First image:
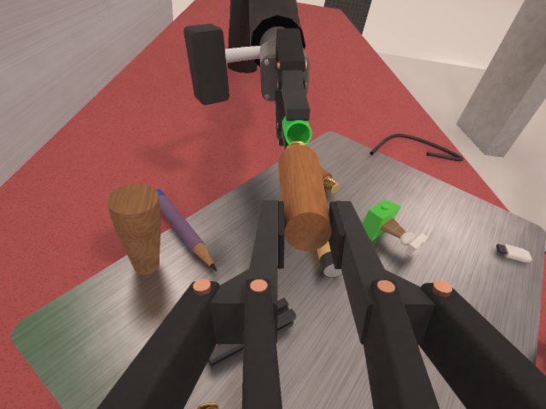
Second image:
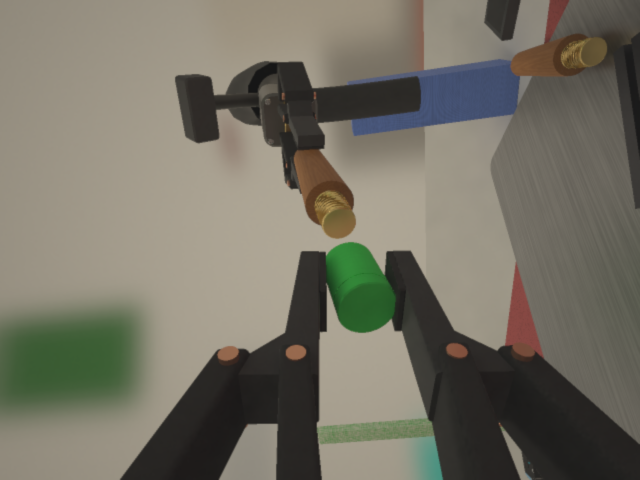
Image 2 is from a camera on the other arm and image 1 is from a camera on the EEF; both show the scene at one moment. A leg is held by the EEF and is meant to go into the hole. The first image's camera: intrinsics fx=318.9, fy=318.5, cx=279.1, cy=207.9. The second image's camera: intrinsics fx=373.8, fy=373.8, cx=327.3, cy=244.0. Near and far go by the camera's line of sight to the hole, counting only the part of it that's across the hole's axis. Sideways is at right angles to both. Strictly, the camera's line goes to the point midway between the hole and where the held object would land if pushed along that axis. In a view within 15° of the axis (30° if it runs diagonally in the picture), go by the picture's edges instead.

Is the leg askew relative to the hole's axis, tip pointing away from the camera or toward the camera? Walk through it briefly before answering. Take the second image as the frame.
Tip at (339, 224)
50 mm back along its center line: (319, 182)
If it were straight, that would be at (321, 187)
The difference has a component of 5.3 px toward the camera
At about 1.71 px/mm, that's 5.3 / 1.71 = 3.1 mm
Its tail end leans asin(3.1 / 50) = 4° that way, so its tip points away from the camera
Answer: Away
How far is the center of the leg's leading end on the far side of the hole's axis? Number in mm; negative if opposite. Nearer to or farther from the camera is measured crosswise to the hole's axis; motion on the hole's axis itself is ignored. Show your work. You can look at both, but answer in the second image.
The second image: tip at (339, 224), hole at (347, 264)
The first image: tip at (297, 152), hole at (298, 134)
Let g be the gap along the axis, d the offset away from the second image's camera, and s the offset to the right in the second image
s ≈ 4.0 mm
In the second image it looks 17.8 mm out along the axis: 0.55 g - 0.84 d + 0.02 s = 17.8
In the first image it looks 10.2 mm out along the axis: 0.32 g + 0.66 d + 0.68 s = 10.2
Solving: g = 28.5 mm, d = -2.5 mm
Answer: -2.5
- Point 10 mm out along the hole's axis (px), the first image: (300, 139)
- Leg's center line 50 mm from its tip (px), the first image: (301, 186)
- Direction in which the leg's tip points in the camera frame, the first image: [0.00, -0.50, 0.87]
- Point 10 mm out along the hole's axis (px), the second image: (342, 252)
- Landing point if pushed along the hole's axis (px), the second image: (355, 254)
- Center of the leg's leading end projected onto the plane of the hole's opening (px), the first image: (292, 138)
